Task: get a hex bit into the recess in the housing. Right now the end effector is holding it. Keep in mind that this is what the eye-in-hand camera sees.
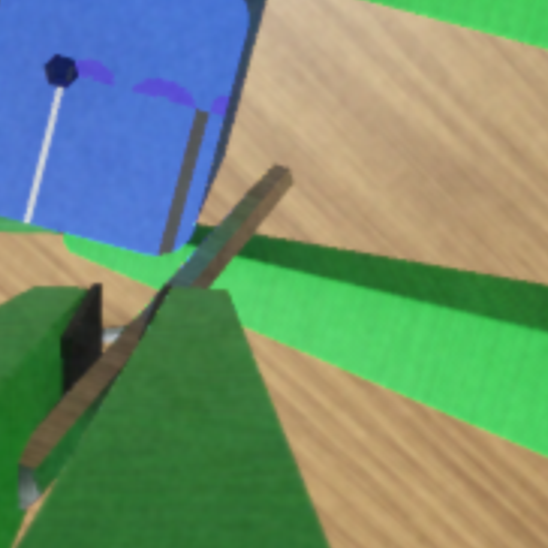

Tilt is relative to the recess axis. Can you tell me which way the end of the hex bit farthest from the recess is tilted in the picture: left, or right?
Left
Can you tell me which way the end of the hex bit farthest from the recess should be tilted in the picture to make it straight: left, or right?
Right
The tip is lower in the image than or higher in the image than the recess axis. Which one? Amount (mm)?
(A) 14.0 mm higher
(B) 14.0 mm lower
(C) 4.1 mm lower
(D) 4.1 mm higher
B
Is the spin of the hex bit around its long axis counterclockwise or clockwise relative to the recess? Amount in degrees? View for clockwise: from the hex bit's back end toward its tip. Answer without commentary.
Counterclockwise, 0.4°
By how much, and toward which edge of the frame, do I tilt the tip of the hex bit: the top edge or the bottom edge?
2.2° toward the bottom edge
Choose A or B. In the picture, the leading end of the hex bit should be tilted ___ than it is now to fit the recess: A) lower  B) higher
A
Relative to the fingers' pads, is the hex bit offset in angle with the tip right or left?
Right
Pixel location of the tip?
[279, 178]
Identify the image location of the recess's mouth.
[61, 71]
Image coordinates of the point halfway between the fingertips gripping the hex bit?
[133, 318]
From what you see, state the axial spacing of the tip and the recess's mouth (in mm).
0.9 mm
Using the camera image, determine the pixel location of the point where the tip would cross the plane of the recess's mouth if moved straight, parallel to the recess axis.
[279, 176]
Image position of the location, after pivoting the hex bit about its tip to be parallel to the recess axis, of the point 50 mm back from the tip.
[248, 308]
